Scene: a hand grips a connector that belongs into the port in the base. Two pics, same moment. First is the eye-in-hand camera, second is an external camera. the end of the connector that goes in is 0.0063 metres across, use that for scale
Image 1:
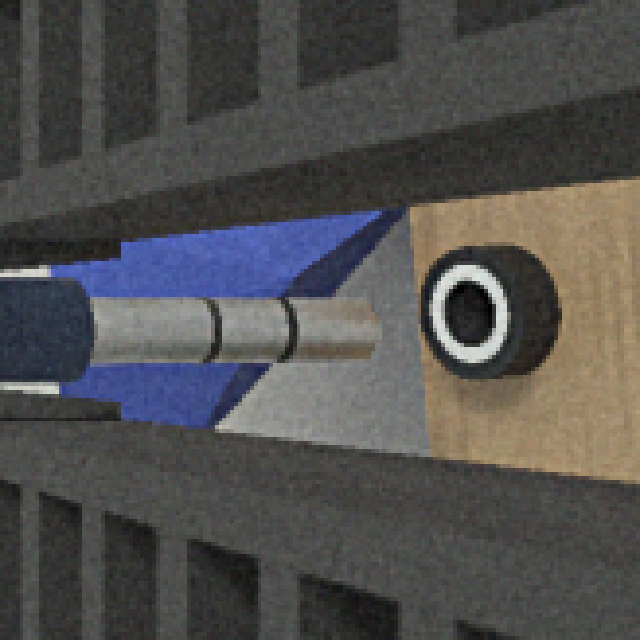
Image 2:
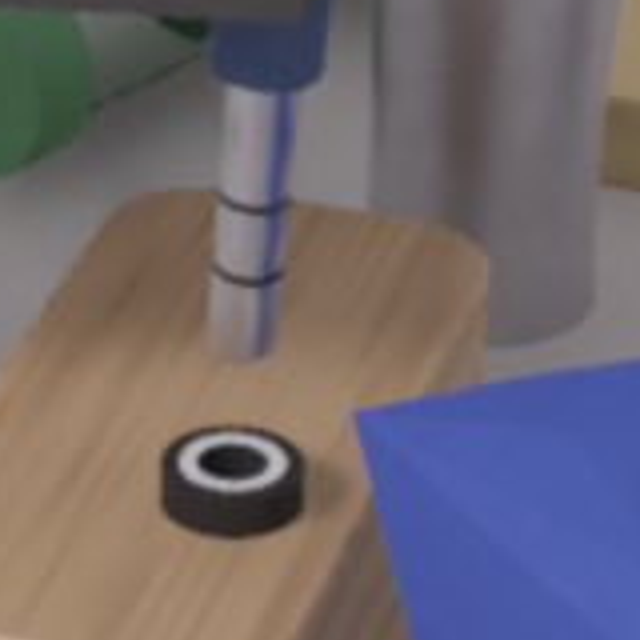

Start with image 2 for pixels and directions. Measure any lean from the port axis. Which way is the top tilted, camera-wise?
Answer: Toward the camera.

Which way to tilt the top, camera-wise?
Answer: Away from the camera.

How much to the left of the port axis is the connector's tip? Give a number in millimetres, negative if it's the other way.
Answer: -0.5

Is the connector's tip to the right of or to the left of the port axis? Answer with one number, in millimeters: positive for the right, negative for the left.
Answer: 0.5

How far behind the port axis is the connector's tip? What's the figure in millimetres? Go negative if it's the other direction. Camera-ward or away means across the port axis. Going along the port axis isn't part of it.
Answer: 0.6

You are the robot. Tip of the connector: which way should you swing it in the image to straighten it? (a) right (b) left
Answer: a

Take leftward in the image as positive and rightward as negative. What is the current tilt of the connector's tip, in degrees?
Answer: 3°
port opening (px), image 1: [469, 313]
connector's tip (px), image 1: [365, 330]
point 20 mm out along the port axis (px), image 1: [289, 331]
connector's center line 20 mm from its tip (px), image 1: [170, 330]
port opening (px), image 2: [232, 462]
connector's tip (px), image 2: [240, 349]
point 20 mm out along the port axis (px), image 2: [237, 268]
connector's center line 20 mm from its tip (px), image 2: [257, 161]
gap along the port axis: 11.5 mm
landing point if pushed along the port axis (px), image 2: [238, 459]
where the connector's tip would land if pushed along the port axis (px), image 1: [467, 320]
